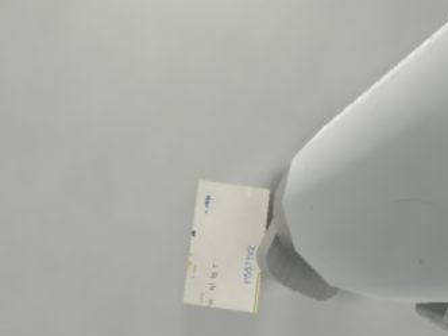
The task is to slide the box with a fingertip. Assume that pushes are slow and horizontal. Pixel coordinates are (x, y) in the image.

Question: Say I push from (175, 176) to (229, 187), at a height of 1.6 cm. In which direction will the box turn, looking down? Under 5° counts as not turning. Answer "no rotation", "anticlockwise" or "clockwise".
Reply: clockwise
